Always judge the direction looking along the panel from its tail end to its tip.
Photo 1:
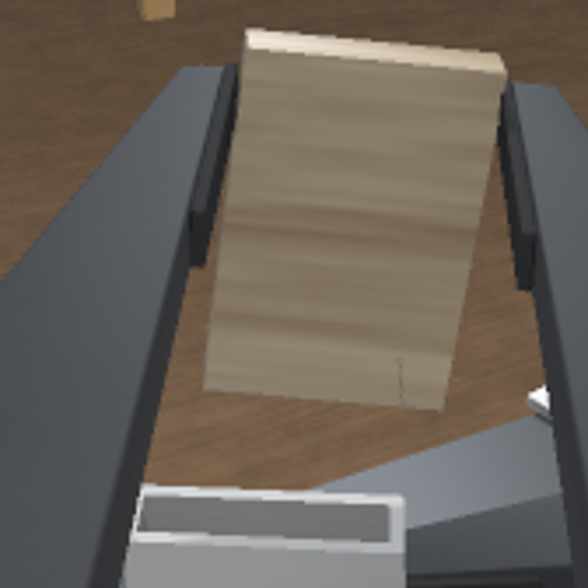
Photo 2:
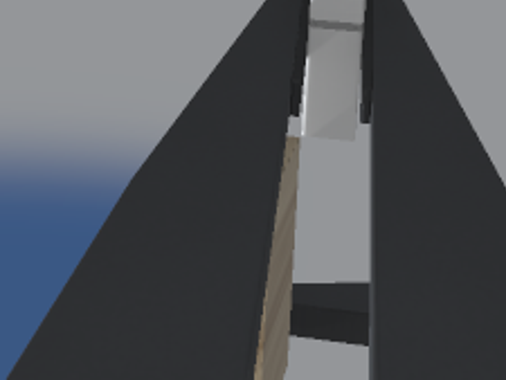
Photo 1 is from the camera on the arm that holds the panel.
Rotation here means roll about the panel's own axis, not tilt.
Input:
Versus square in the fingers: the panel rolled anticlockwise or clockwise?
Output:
Anticlockwise

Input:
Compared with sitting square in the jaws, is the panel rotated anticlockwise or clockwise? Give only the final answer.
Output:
Anticlockwise
